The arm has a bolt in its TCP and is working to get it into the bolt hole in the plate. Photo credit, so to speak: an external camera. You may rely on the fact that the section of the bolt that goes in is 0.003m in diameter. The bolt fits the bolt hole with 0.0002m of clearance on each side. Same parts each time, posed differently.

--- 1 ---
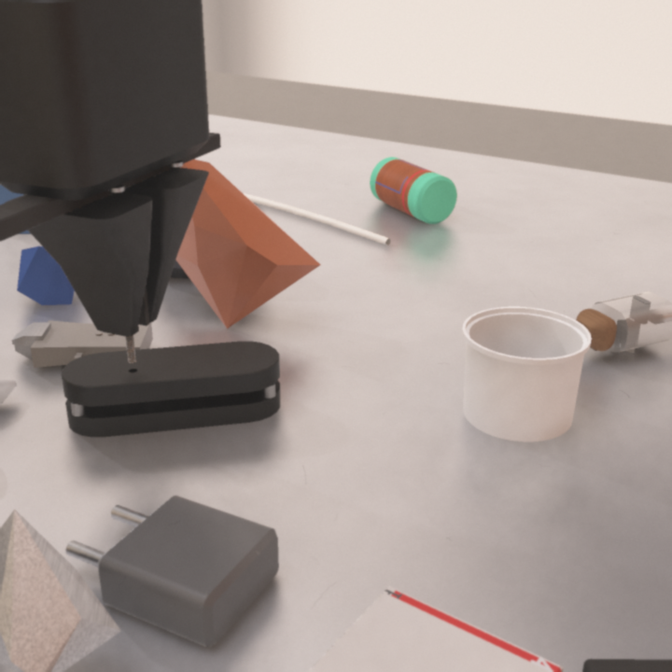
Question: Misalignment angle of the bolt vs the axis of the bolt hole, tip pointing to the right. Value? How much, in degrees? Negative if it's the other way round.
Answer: 0
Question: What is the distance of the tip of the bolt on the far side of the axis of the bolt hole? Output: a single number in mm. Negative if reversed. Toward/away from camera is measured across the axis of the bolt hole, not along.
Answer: 0
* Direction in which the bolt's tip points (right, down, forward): [-0.01, 0.91, 0.42]

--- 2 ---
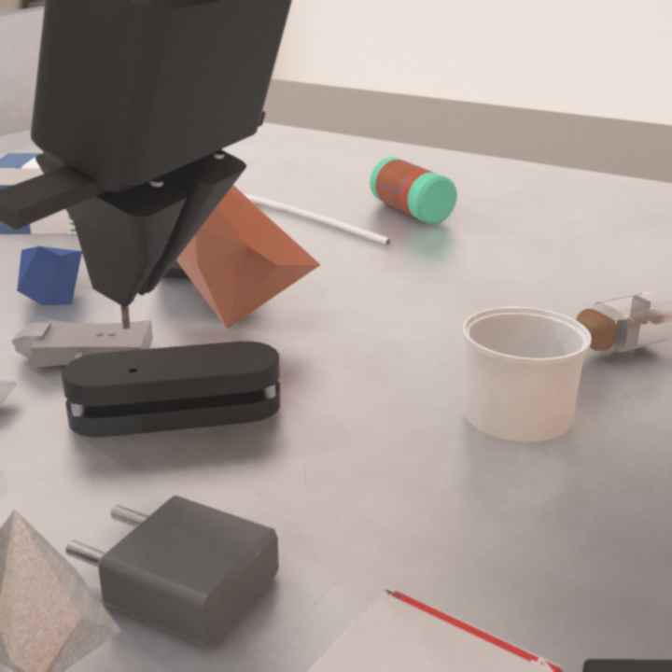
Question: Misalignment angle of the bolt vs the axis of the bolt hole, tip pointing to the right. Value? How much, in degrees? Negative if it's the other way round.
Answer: -1
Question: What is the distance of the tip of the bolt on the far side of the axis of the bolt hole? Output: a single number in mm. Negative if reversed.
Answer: 1
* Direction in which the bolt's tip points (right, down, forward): [-0.02, 0.92, 0.40]
